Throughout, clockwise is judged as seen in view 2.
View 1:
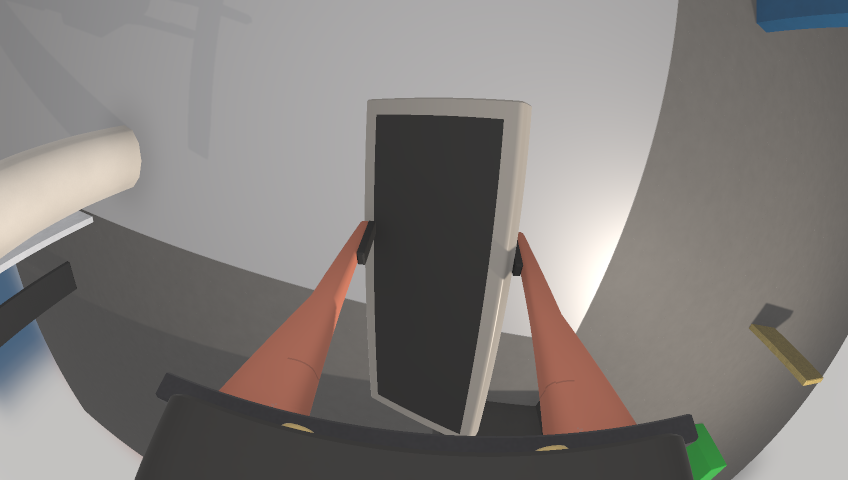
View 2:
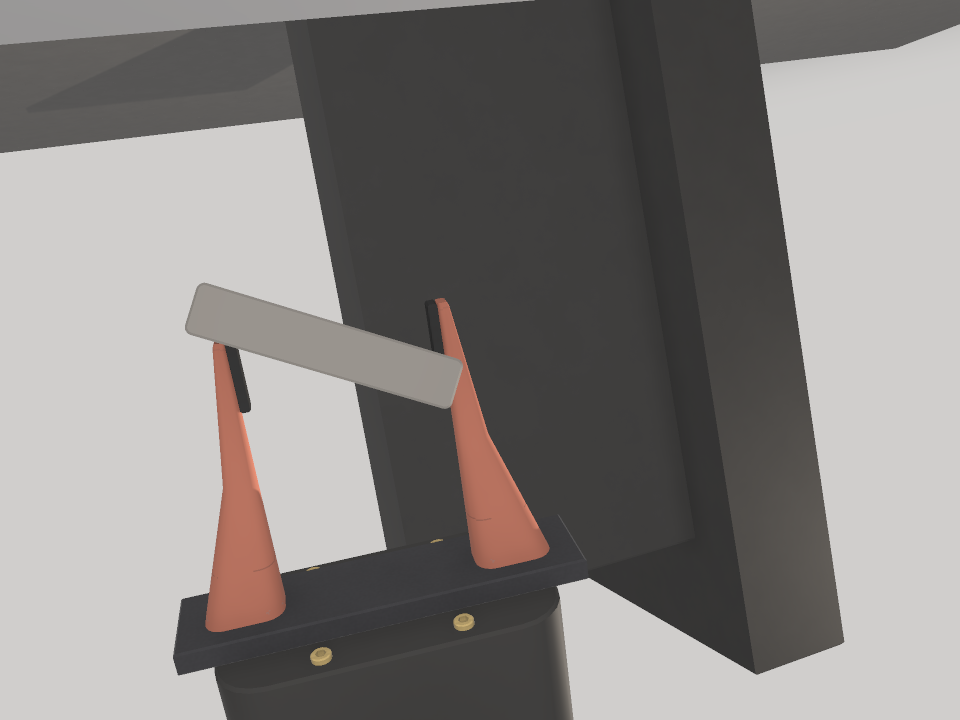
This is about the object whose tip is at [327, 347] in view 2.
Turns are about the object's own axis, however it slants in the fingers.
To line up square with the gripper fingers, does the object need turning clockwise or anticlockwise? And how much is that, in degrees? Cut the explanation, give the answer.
28 deg anticlockwise
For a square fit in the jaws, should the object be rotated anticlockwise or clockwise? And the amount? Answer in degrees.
28 deg anticlockwise
